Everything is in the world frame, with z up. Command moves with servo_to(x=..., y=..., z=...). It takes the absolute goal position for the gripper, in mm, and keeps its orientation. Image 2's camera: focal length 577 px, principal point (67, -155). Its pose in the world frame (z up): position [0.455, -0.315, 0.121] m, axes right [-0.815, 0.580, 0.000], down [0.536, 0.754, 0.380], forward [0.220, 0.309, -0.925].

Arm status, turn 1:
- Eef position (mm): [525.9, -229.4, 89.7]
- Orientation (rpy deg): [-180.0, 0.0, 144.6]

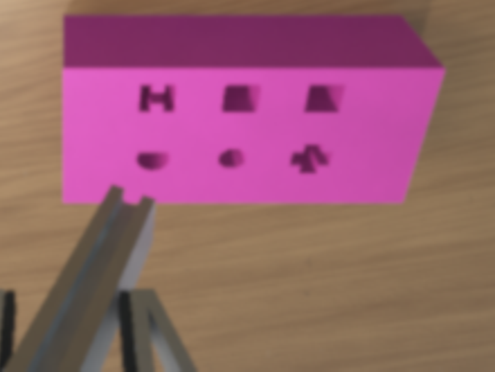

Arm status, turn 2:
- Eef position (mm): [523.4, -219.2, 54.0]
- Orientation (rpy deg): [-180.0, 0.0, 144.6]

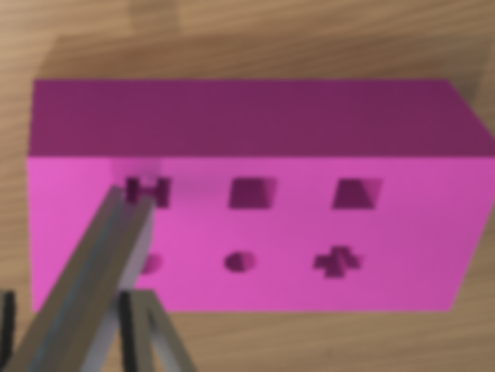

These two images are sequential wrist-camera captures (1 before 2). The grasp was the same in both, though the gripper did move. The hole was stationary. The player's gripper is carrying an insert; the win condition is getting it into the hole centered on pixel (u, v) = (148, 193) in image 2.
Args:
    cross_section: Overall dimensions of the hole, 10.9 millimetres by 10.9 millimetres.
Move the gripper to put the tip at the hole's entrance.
servo_to(x=521.2, y=-214.2, z=47.3)

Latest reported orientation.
[-180.0, 0.0, 144.6]

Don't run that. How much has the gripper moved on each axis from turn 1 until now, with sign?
[-2.5, 10.2, -35.7]

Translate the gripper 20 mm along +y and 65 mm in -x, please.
servo_to(x=458.4, y=-199.2, z=54.0)
